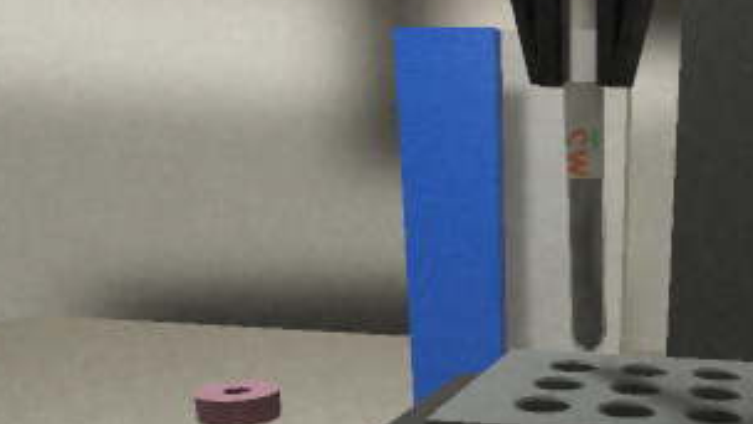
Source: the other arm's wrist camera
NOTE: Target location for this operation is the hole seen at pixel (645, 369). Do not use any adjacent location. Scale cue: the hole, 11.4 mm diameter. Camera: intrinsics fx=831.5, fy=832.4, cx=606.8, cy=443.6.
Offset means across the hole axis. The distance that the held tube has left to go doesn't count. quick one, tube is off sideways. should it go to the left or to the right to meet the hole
to the right
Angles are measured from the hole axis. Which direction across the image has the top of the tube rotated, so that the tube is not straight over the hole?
Left
